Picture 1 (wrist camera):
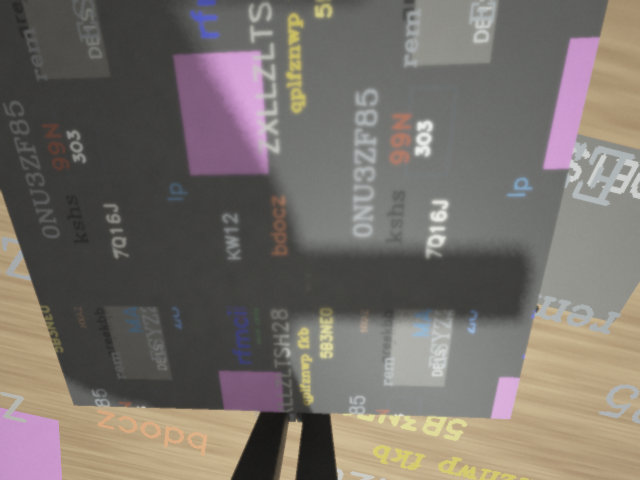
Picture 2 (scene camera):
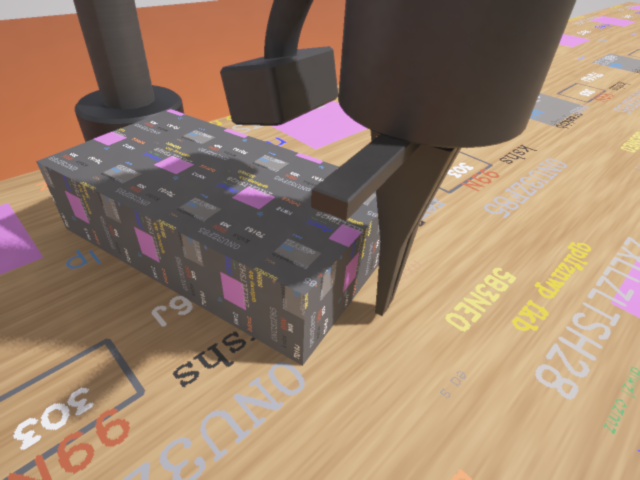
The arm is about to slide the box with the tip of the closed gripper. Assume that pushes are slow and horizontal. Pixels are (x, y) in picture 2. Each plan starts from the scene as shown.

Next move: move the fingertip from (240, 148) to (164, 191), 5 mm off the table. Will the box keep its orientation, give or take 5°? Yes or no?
No

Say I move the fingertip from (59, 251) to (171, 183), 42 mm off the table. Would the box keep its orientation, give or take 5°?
No

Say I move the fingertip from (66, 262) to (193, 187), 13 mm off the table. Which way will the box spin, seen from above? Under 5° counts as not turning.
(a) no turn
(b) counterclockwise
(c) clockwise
c

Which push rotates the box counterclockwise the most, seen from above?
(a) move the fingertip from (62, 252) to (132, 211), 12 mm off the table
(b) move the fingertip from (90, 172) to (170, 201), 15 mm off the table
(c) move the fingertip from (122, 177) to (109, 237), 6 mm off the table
(c)

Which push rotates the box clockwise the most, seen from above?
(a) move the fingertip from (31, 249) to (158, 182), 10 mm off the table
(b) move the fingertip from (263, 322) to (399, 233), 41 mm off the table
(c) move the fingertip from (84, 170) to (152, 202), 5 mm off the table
(a)

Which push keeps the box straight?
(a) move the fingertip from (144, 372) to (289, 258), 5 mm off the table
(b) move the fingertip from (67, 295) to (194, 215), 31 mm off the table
(b)

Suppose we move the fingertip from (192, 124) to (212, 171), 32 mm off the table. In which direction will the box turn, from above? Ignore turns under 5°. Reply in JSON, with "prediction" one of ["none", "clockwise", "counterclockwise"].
{"prediction": "counterclockwise"}

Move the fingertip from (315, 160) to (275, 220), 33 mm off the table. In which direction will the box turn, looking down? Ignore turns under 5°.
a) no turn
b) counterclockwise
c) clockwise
c
